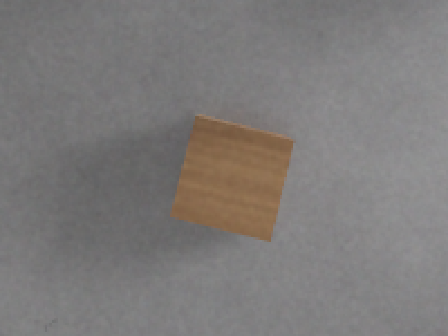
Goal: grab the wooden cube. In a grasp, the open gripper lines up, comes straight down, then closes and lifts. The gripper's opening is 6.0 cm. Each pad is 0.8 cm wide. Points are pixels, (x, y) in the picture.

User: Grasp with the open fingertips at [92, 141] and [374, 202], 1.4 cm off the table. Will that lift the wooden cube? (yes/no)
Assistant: yes
